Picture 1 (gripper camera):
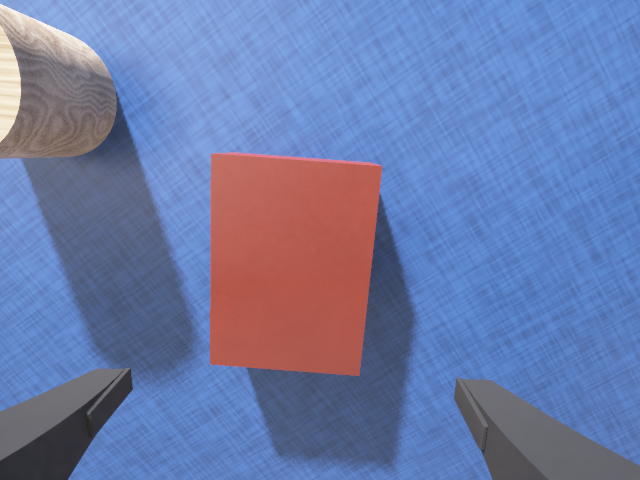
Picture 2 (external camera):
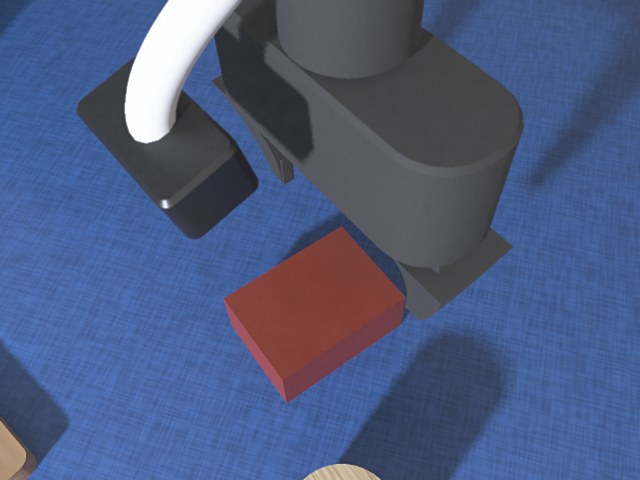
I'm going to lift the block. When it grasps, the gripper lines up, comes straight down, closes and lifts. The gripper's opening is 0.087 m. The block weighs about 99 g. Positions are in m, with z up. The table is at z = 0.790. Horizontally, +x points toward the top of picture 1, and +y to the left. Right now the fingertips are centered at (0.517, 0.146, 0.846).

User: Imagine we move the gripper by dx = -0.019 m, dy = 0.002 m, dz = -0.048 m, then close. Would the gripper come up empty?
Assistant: Yes

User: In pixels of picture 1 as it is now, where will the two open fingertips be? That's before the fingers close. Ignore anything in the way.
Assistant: (192, 350) and (405, 356)

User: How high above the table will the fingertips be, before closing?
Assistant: 0.008 m

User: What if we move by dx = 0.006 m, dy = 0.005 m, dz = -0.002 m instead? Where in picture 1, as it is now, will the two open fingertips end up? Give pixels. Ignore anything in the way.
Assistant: (113, 354) and (434, 364)

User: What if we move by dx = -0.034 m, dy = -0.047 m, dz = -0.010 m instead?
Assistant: (308, 456) and (587, 465)

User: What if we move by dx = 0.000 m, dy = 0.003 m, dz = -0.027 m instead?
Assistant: (163, 331) and (420, 338)

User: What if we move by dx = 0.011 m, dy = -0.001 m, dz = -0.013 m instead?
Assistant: (152, 319) and (445, 327)

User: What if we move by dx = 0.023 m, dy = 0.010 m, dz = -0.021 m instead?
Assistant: (126, 272) and (407, 279)

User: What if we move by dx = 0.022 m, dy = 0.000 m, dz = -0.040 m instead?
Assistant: (180, 258) and (423, 264)
